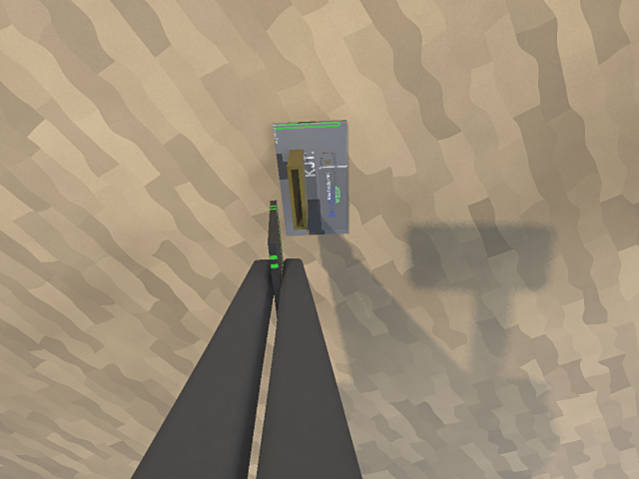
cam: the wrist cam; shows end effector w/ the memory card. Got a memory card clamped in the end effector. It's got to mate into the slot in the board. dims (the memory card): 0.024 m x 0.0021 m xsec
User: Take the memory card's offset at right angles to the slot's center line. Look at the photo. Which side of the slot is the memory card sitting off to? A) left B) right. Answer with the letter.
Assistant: A
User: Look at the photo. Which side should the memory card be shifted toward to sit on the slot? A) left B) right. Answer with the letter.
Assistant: B
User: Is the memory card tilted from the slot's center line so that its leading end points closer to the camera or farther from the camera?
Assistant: Farther
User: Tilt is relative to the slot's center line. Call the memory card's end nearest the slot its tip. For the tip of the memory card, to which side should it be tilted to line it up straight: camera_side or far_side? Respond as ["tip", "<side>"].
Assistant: ["tip", "camera_side"]
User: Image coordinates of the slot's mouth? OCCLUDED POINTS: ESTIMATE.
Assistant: (297, 199)
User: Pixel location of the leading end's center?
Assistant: (277, 235)
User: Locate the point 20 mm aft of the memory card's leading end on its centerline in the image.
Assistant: (277, 263)
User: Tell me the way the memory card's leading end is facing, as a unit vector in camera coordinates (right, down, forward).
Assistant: [-0.09, -0.42, 0.90]
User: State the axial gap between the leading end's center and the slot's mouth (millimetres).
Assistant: 23
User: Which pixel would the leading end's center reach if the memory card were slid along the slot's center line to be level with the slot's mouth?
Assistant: (282, 198)
